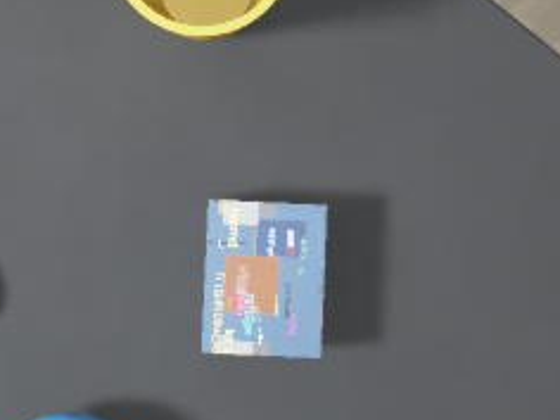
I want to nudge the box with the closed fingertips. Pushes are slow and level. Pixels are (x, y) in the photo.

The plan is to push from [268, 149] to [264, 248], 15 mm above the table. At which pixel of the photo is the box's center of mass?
[263, 275]

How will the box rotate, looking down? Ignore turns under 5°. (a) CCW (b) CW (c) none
c
